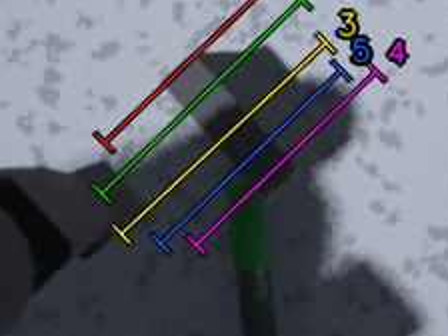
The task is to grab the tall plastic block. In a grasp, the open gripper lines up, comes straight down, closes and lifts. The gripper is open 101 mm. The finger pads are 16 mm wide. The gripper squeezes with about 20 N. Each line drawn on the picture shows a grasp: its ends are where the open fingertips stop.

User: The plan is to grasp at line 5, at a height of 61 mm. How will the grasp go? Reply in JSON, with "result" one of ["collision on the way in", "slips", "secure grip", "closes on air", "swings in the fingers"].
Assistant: {"result": "secure grip"}
